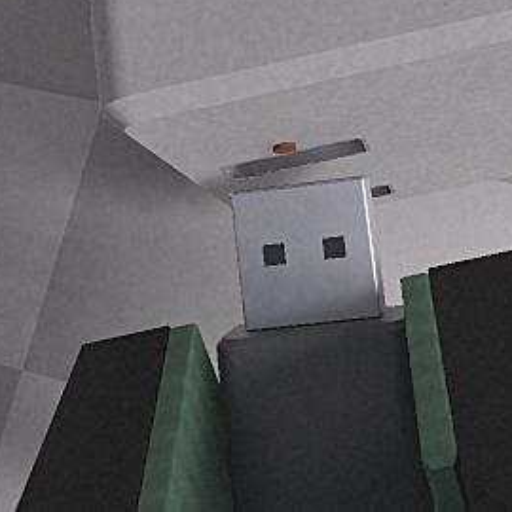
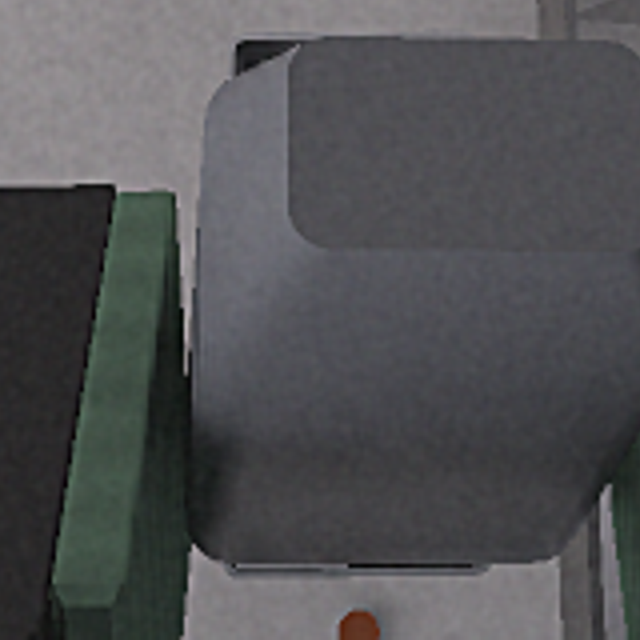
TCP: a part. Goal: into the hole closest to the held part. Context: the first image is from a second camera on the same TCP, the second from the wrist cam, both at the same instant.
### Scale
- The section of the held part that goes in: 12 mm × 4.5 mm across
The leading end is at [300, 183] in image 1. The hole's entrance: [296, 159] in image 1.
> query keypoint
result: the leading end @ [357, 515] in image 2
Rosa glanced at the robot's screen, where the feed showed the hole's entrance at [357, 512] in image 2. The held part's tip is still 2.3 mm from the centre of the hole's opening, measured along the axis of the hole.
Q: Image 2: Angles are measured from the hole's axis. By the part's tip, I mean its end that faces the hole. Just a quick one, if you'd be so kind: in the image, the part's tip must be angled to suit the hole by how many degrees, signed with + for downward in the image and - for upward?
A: -14°
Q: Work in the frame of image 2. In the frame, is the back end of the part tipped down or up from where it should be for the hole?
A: up
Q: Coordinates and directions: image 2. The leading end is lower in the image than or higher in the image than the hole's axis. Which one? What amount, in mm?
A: 0.2 mm lower
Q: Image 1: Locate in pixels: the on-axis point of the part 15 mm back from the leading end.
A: [321, 356]
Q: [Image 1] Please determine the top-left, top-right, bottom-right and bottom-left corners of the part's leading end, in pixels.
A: [229, 193], [239, 190], [369, 174], [364, 176]
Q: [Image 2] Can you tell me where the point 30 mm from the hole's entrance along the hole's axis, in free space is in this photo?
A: [357, 508]
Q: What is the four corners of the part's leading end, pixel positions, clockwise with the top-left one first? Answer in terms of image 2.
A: [232, 466], [480, 466], [485, 565], [230, 566]
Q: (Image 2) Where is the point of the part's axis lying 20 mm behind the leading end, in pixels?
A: [397, 387]
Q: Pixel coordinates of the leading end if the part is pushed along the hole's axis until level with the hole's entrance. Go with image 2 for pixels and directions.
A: [357, 516]
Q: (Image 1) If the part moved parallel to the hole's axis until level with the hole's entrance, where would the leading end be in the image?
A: [295, 158]
